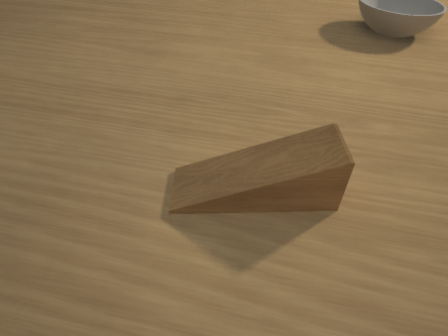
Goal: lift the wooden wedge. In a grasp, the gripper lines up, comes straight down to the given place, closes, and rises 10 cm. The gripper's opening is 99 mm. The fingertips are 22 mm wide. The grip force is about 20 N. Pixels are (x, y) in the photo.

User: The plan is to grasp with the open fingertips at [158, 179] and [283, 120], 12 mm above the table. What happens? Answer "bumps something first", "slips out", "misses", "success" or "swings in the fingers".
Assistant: slips out
